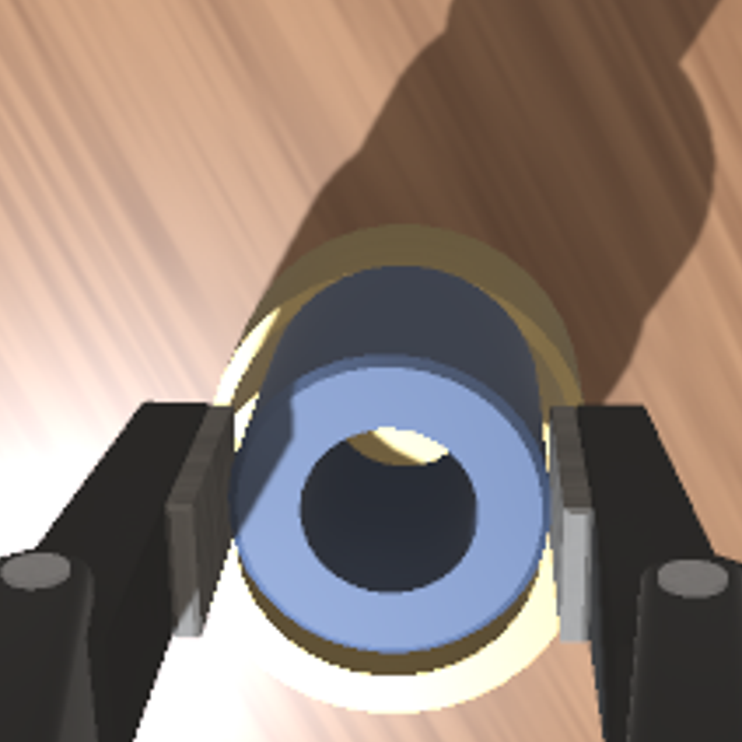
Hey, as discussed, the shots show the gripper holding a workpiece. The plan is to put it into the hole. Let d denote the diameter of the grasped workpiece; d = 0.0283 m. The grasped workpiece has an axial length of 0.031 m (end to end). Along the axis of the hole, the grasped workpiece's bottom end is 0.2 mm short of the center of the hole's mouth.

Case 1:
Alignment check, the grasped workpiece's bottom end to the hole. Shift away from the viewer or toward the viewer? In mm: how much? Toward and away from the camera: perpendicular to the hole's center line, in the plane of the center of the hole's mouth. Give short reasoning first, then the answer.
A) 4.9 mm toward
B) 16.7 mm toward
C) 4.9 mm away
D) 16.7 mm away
Leading end at (402, 396), hole at (388, 541)
Gap along the axis ≈ 0.2 mm
Pushed straight in, it lands at (403, 396)
Its miss has a component of 145.6 px toward the viewer
Scale that way ≈ 8.74 px/mm
Offset = 145.6 / 8.74 = 16.7 mm
Answer: D
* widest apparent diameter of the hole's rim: 309 px
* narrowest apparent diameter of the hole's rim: 280 px
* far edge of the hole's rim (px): (372, 675)
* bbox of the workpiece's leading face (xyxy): [268, 266, 537, 519]
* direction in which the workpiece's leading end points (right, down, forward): [0.00, -0.29, 0.96]
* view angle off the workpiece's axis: 19 degrees
